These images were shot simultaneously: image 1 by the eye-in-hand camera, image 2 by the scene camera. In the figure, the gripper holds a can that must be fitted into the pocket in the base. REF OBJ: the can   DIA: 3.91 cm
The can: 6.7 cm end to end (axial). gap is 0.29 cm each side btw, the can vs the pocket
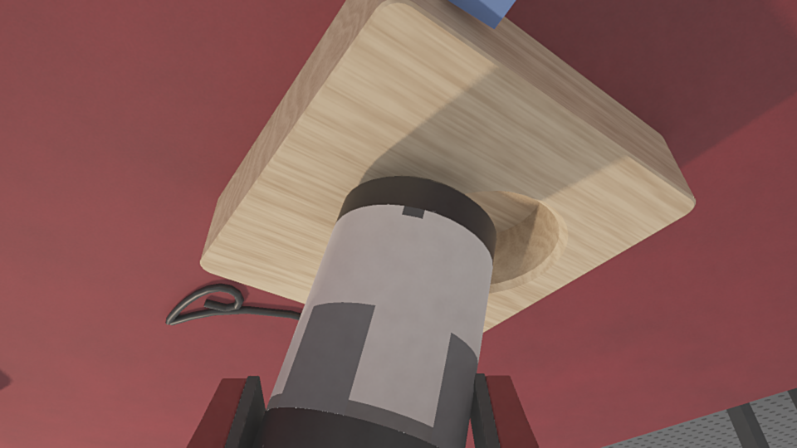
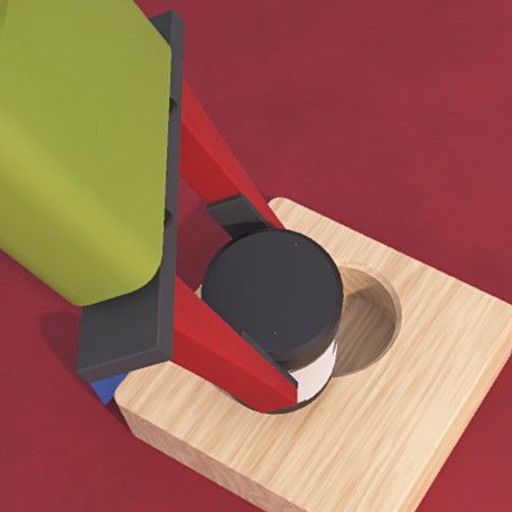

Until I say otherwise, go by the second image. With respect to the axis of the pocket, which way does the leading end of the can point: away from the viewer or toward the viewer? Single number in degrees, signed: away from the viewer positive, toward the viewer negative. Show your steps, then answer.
If it were straight, the can would be seen about 30° from end-on
It's seen about 16° from end-on
Its rear end leans 30 - 16 = 14° toward the viewer, so its leading end points away from the viewer
So: 14

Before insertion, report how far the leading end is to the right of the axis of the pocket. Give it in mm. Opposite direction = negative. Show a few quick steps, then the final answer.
Leading end at [275, 358], pocket at [331, 315]
Gap along the axis ≈ 5.7 mm
Pushed straight in, it lands at [277, 366]
Its miss has a component of 61.9 px to the left
Scale that way ≈ 2.94 px/mm
Offset = 61.9 / 2.94 = 21.1 mm
So: -21.1

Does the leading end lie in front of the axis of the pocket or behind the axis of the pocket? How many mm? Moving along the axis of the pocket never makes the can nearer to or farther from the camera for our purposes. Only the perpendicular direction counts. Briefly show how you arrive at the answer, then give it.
The second image: leading end at [275, 358], pocket at [331, 315]
The first image: leading end at [419, 222], pocket at [480, 249]
Let g be the gap along the axis, d the offset away from the second image's camera, and s the offset to the right in the second image
s ≈ -21.1 mm
In the second image it looks -11.7 mm out along the axis: 0.53 g + 0.85 d + 0.05 s = -11.7
In the first image it looks -8.8 mm out along the axis: 0.81 g + 0.06 d + 0.59 s = -8.8
Solving: g = 5.7 mm, d = -16.1 mm
So: in front, 16.1 mm

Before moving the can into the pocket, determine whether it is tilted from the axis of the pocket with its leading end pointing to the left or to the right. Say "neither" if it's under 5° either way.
neither

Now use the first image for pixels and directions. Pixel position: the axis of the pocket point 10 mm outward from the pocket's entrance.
[484, 278]

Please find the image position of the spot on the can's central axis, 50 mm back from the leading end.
[366, 424]

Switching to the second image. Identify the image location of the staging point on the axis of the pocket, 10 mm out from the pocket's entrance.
[329, 300]

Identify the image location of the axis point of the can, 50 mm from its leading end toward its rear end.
[273, 310]

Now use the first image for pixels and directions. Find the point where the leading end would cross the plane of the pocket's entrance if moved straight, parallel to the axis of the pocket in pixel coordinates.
[418, 205]
